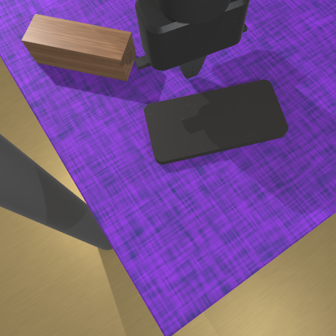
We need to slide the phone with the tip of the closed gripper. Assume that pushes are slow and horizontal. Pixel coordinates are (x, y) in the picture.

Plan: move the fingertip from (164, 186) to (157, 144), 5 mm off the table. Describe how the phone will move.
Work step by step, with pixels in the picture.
In the picture, it goes mostly up.
The center of mass is at (214, 120).
The push's line passes left of the center of mass.
Pushing up, left of the center of mass, turns it clockwise.
Answer: It slides, and turns clockwise by about 15° (seen from above).
